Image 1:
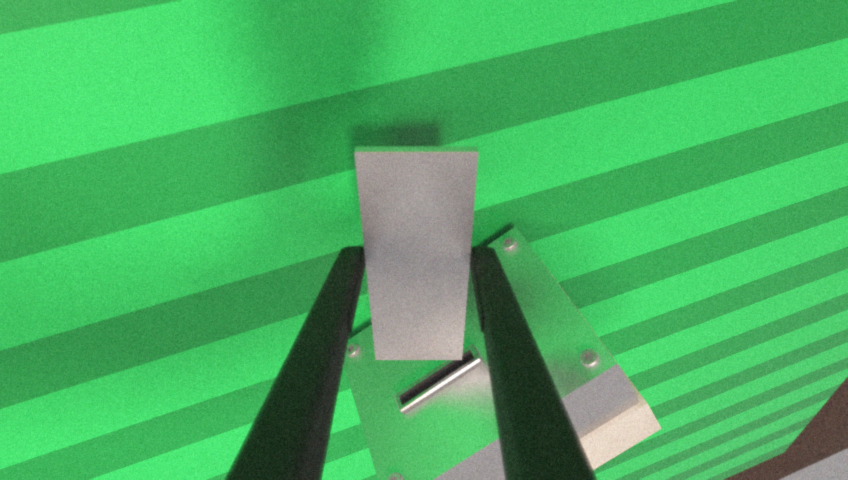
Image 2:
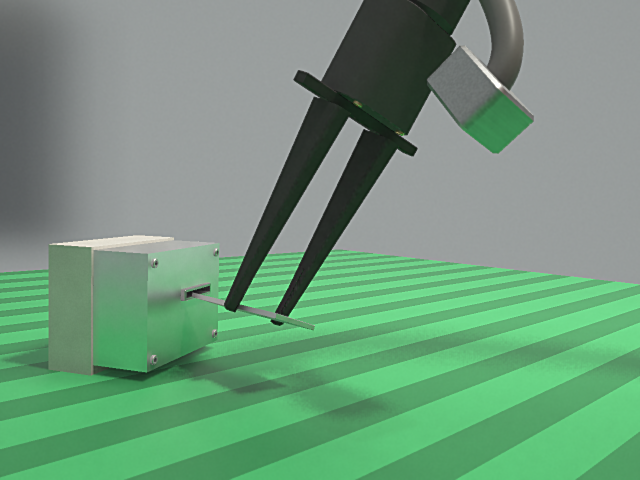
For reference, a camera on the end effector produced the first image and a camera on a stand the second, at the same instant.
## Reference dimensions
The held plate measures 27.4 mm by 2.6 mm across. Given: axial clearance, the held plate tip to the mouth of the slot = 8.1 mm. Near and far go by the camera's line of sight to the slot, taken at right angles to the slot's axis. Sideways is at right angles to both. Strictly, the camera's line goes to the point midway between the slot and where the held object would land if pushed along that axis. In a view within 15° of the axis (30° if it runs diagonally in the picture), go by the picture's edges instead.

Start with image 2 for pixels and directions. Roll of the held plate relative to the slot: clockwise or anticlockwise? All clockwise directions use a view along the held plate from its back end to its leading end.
Clockwise

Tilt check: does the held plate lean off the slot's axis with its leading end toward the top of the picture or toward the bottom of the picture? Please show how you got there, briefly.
Leading end at [210, 300]
50 mm back along its center line: [261, 313]
If it were straight, that would be at [289, 307]
The difference has a component of 7.7 px toward the bottom of the picture
At about 1.82 px/mm, that's 7.7 / 1.82 = 4.2 mm
Its back end leans asin(4.2 / 50) = 5° that way, so its leading end points toward the top of the picture
Final answer: Up

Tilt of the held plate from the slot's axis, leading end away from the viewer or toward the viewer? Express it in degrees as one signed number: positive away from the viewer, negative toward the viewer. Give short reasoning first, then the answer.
If it were straight, the held plate would be seen about 63° from end-on
It's seen about 34° from end-on
Its back end leans 63 - 34 = 29° toward the viewer, so its leading end points away from the viewer
Final answer: +29
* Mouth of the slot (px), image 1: [435, 377]
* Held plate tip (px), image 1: [418, 357]
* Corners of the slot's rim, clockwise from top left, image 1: [398, 396], [470, 349], [474, 358], [402, 405]
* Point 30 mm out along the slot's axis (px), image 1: [388, 340]
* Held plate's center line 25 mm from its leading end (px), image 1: [418, 306]
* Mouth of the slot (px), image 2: [198, 291]
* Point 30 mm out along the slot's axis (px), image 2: [244, 295]
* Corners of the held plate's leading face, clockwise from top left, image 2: [192, 292], [229, 304], [228, 308], [191, 296]
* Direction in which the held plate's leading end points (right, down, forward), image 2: [-0.67, -0.07, 0.74]
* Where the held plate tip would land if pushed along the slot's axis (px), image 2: [198, 299]
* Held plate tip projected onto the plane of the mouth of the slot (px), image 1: [430, 366]
